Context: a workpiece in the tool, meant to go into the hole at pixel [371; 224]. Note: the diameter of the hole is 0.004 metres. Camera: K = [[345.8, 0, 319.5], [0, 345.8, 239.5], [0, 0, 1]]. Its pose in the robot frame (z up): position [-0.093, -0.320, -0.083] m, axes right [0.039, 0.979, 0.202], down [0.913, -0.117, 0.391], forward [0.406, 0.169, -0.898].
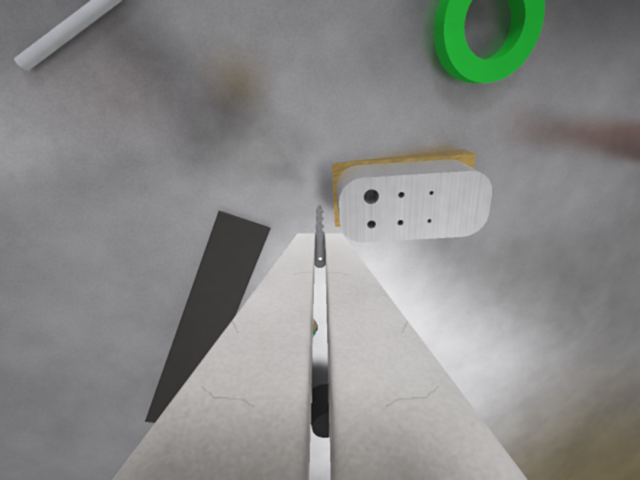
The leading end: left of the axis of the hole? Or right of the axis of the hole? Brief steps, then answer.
Leading end at (320, 208), hole at (371, 224)
Gap along the axis ≈ 1.2 mm
Pushed straight in, it lands at (319, 207)
Its miss has a component of 47.1 px left
Scale that way ≈ 2.24 px/mm
Offset = 47.1 / 2.24 = 21.0 mm
Answer: left
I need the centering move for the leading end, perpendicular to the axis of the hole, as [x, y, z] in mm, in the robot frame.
[8.9, 22.5, 4.6]
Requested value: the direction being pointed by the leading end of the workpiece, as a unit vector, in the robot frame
[0.00, 0.20, -0.98]
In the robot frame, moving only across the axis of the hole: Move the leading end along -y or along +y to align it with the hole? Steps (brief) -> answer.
Move right ≈ 21.0 mm, along [-0.18, 0.96, 0.20]
Move farther from the camera ≈ 12.9 mm, along [0.98, 0.18, 0.03]
y: 21.0 × 0.96 + 12.9 × 0.18 = 22.5 mm
Answer: +y
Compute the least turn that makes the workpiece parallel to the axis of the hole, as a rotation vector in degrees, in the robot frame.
[0, 0, 0]
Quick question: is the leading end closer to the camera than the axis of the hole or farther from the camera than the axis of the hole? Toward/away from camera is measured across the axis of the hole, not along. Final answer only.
closer
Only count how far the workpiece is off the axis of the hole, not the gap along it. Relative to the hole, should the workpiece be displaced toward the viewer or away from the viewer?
Away from the viewer
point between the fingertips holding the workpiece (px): (319, 240)
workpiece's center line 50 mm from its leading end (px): (320, 260)
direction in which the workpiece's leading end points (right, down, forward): [0.00, -0.40, 0.92]
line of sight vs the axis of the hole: 23 degrees
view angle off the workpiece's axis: 19 degrees
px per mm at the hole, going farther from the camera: 2.0
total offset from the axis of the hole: 24.7 mm
